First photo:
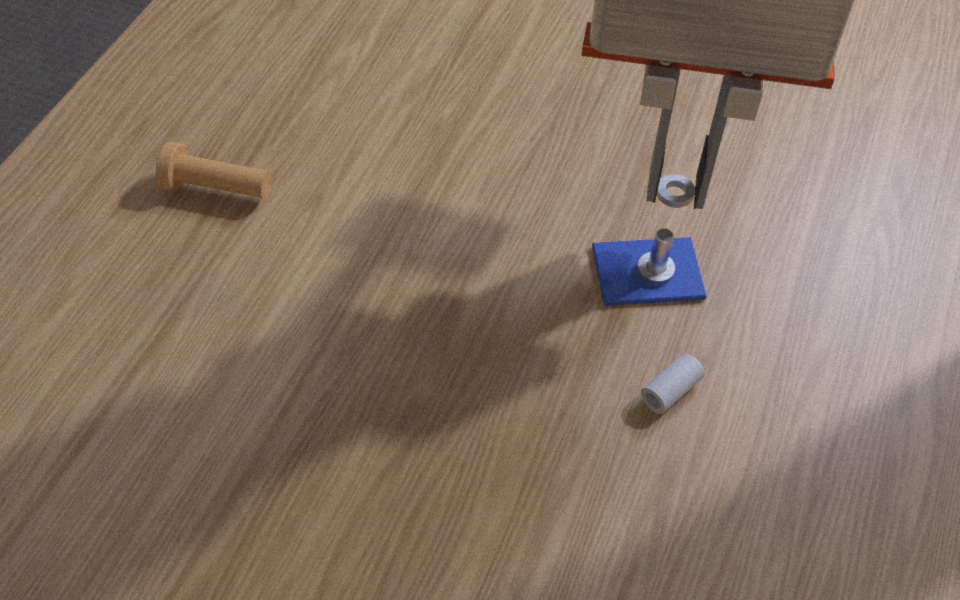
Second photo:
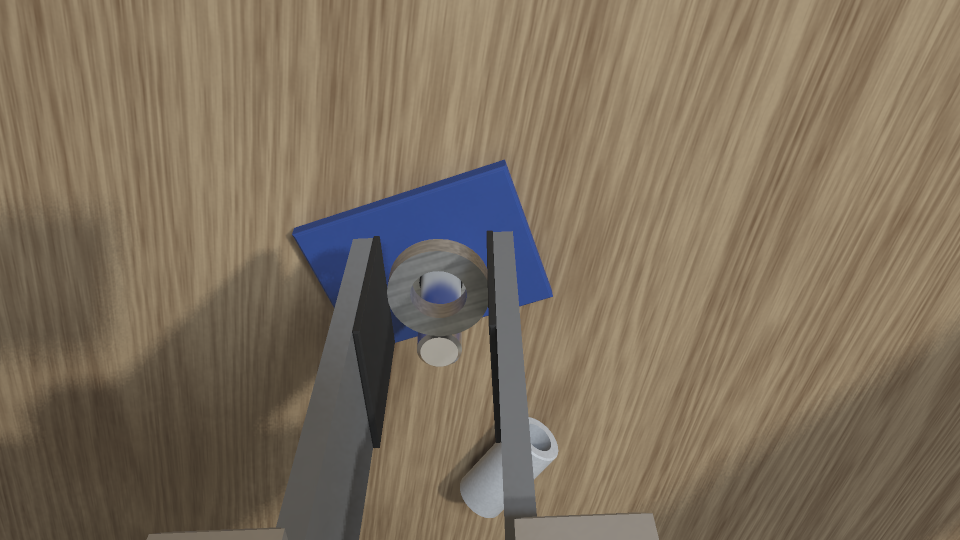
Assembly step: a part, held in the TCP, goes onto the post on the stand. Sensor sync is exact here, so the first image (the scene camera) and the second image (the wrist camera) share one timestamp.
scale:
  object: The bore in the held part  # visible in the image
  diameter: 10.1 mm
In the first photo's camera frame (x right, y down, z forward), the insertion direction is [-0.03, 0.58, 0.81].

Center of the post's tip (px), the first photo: (665, 234)
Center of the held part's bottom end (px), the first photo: (674, 194)
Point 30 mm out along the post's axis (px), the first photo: (676, 193)
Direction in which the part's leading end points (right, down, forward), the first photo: [-0.02, 0.61, 0.80]
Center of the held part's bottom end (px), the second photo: (439, 281)
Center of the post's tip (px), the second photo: (439, 352)
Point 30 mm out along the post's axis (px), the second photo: (436, 465)
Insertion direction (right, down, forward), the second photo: [-0.03, -0.56, 0.83]
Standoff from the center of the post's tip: 5.6 mm
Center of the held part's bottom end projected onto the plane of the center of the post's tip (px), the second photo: (440, 264)
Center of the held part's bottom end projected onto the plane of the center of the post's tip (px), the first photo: (672, 201)
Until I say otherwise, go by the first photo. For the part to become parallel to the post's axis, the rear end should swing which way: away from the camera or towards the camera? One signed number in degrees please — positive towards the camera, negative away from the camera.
1
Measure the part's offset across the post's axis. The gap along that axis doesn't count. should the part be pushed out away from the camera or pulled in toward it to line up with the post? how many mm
pulled in toward the camera, 21.6 mm
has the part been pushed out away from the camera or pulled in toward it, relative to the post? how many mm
pushed out away from the camera, 21.6 mm
